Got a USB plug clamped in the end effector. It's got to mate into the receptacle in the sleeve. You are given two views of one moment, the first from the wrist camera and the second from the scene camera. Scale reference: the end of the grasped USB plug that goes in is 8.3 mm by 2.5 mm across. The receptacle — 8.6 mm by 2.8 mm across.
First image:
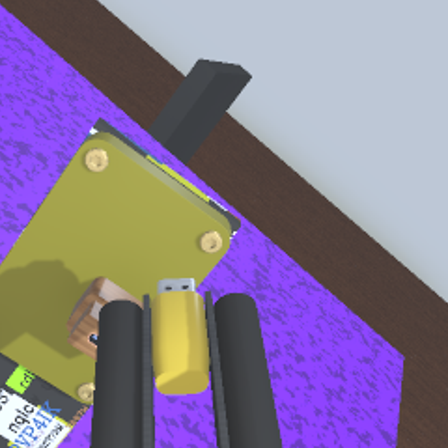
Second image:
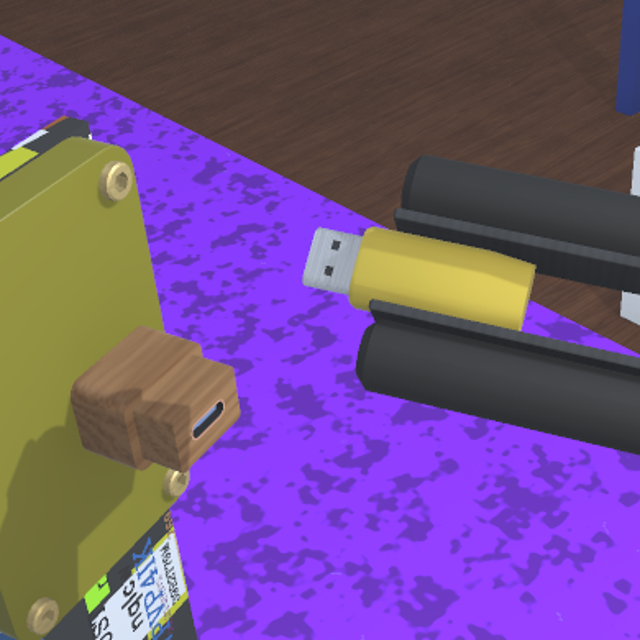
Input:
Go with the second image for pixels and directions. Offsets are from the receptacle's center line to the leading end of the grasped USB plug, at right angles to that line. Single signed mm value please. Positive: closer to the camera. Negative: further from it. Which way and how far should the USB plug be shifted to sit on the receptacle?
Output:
-25.5

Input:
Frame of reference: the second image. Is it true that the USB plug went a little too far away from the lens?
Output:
No

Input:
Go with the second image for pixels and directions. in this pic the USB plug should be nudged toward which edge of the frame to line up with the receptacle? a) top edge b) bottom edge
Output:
b

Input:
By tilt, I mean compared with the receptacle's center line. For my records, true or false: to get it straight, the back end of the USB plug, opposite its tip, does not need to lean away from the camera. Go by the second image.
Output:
True

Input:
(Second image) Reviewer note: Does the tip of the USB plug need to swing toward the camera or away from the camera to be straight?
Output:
The tip needs to swing 15° away from the camera.

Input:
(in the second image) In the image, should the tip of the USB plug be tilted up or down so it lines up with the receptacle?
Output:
up

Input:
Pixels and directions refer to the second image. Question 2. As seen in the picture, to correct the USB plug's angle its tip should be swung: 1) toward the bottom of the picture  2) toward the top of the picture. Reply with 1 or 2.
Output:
2

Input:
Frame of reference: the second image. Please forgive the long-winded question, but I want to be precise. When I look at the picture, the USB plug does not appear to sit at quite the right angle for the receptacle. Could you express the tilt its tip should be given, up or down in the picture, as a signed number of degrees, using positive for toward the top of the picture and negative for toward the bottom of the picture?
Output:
+4°
